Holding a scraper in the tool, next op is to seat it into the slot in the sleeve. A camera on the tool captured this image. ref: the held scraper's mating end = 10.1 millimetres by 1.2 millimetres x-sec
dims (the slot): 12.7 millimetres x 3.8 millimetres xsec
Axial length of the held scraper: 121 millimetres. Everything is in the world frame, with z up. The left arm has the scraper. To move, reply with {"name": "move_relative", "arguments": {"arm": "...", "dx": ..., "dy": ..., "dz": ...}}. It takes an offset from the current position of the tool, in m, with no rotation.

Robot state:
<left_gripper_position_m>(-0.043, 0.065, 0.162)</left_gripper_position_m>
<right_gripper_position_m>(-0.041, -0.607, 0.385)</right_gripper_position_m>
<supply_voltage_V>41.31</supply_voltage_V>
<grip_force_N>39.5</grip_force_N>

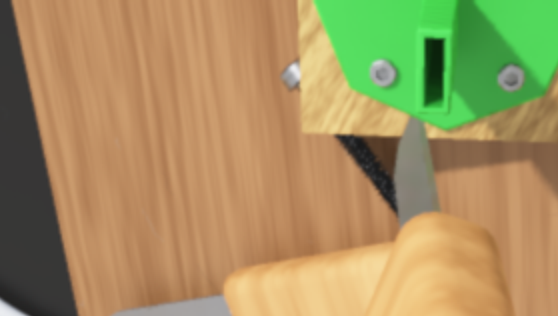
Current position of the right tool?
(-0.041, -0.607, 0.385)
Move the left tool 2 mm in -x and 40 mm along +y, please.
{"name": "move_relative", "arguments": {"arm": "left", "dx": -0.002, "dy": 0.040, "dz": 0.000}}
